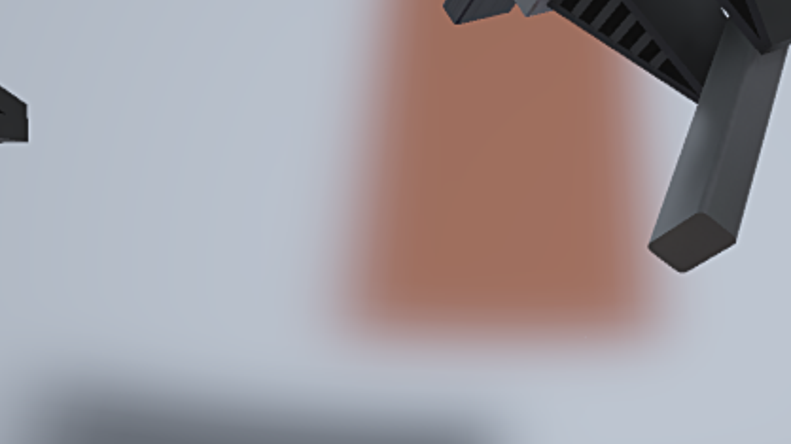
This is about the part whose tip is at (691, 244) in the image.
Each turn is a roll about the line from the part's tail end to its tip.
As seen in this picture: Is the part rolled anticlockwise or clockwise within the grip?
Clockwise
